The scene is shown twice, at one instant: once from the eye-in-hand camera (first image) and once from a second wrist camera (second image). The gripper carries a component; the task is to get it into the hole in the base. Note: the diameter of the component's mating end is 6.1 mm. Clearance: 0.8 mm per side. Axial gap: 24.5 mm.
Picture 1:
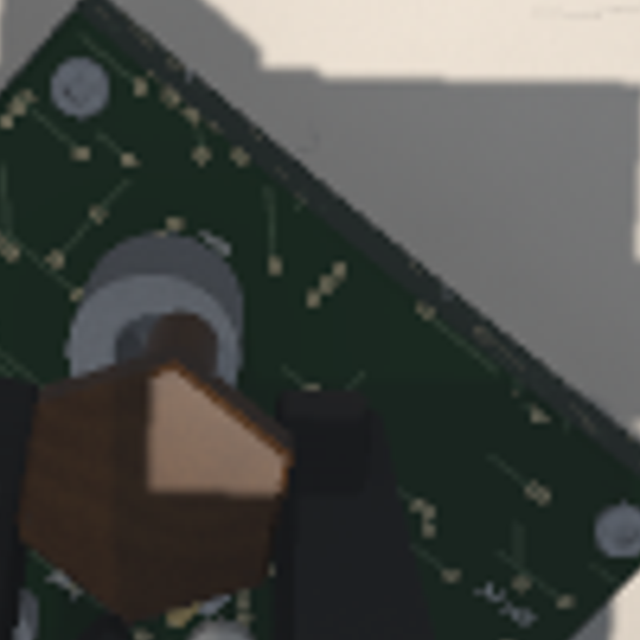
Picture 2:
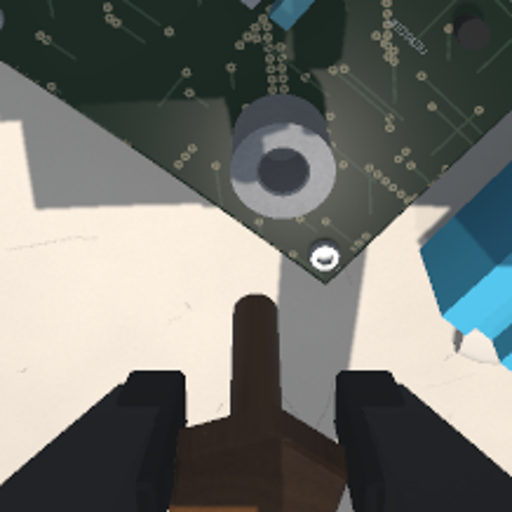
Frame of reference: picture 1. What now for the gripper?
Move the component 2.4 mm left and 10.3 mm to the far side. Then push it straight in.
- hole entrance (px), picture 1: (153, 355)
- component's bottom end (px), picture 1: (182, 345)
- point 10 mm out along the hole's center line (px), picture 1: (145, 391)
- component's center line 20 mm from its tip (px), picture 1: (165, 429)
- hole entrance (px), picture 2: (283, 172)
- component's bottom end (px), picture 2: (255, 312)
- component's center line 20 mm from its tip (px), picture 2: (255, 412)
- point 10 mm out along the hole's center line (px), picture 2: (285, 200)
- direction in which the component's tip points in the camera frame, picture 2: [-0.01, -0.67, 0.74]
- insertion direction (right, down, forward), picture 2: [0.00, -0.66, 0.75]
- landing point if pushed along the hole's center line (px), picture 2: (255, 226)
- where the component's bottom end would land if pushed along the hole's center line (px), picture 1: (198, 262)
